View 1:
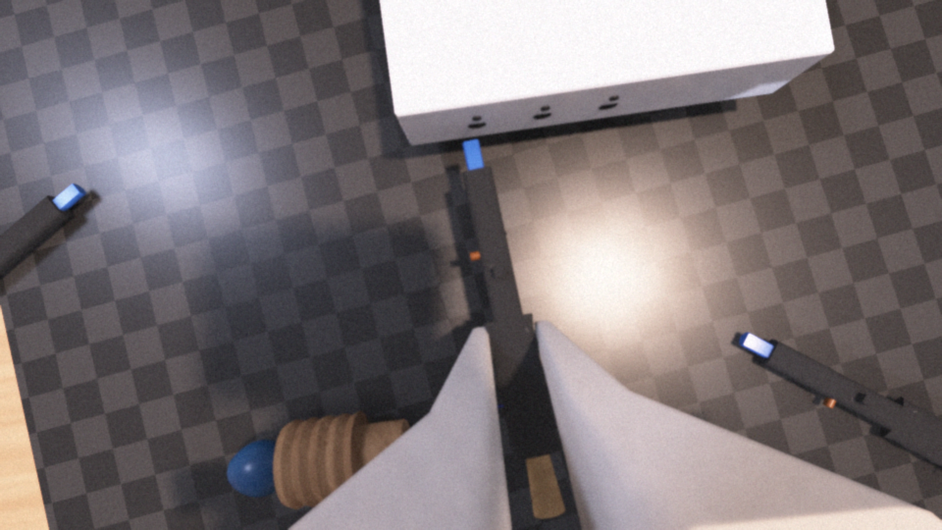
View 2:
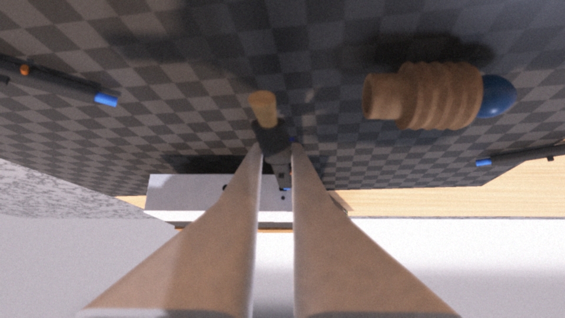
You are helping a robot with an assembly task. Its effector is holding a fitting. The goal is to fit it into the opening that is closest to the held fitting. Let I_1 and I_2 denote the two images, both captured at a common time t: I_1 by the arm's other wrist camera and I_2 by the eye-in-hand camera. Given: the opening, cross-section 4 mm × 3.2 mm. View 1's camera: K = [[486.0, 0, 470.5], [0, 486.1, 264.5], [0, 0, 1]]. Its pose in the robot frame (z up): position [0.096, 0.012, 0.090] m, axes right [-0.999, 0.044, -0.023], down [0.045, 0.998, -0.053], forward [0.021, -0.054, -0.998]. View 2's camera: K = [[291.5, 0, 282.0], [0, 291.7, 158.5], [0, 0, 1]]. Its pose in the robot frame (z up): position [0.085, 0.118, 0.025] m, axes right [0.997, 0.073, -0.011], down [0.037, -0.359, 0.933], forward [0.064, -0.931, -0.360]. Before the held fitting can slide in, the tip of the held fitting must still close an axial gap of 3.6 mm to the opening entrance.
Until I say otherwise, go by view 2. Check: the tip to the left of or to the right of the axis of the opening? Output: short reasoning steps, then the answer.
Tip at (286, 187), opening at (283, 188)
Gap along the axis ≈ 3.6 mm
Pushed straight in, it lands at (286, 189)
Its miss has a component of 3.8 px right
Scale that way ≈ 2.0 px/mm
Offset = 3.8 / 2.0 = 1.9 mm
Answer: Right
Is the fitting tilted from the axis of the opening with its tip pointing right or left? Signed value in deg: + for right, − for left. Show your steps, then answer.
Tip at (286, 187)
50 mm back along its center line: (275, 147)
If it were straight, that would be at (285, 146)
The difference has a component of 10.3 px left
At about 3.04 px/mm, that's 10.3 / 3.04 = 3.4 mm
Its rear end leans asin(3.4 / 50) = 4° that way, so its tip points right
Answer: 4
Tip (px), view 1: (470, 142)
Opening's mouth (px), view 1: (477, 125)
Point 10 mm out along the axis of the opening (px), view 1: (483, 170)
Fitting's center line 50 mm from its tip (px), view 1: (519, 371)
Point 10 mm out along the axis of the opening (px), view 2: (282, 182)
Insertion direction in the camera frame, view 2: [0.02, 0.36, 0.93]
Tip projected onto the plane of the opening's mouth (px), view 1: (468, 125)
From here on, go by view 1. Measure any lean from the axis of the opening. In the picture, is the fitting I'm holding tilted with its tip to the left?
Yes
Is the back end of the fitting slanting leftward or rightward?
It slants rightward.
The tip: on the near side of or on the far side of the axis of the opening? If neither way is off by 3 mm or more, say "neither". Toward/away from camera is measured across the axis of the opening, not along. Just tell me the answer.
neither
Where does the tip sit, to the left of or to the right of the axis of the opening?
Left
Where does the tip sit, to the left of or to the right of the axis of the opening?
Left
